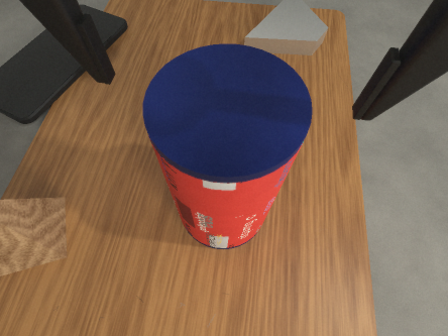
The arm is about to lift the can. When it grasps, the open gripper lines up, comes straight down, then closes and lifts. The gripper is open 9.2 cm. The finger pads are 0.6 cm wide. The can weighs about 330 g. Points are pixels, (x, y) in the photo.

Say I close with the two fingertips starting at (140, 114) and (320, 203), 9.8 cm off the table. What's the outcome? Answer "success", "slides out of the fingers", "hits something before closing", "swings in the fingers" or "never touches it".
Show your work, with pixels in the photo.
Way in: clear.
The fingers overlap it by 2.4 cm from their tips.
Width at the pads: 6.4 cm
Once gripped, the pads press on it about 15° from head-on.
Weight: about 330 g
Center of mass: (223, 169), 1.0 cm horizontally from the middle of where it's gripped
The pads can hold that.
Answer: success
